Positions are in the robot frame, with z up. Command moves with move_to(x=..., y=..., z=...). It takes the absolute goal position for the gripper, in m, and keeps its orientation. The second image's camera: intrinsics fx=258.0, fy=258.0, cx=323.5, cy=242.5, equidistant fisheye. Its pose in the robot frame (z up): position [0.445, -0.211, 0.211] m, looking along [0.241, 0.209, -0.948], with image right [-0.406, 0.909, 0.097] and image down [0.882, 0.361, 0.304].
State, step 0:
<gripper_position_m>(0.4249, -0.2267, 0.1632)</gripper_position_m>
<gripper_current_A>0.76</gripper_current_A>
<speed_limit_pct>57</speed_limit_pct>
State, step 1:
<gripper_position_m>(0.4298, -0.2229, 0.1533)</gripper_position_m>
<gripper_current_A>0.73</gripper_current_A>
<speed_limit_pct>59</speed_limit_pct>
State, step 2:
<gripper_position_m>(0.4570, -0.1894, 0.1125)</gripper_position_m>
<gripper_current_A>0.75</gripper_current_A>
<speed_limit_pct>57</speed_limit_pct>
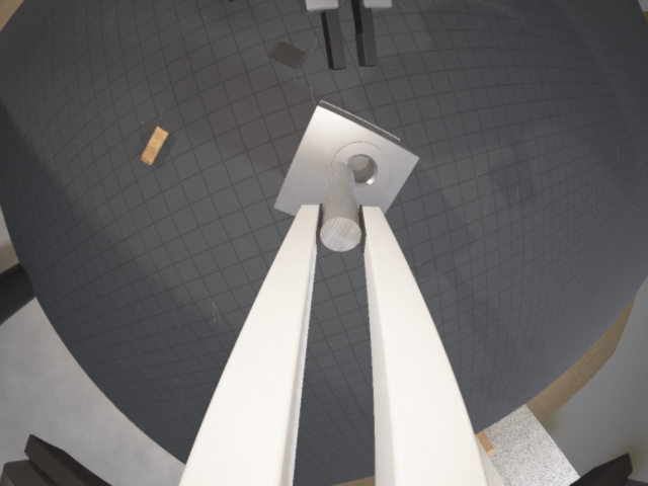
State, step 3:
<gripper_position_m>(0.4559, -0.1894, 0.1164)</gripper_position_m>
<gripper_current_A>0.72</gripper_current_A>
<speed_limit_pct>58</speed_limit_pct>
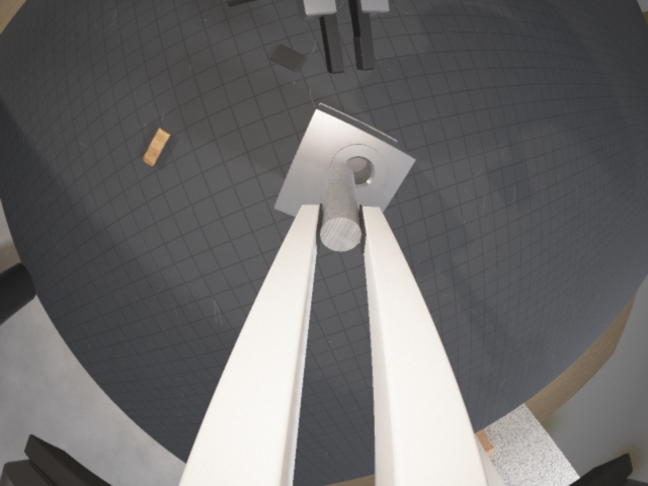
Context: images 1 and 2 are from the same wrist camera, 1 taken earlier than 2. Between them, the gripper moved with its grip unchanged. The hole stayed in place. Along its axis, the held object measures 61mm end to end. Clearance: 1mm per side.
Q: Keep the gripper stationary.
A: move_to(x=0.4559, y=-0.1894, z=0.1164)
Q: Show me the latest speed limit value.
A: 58%
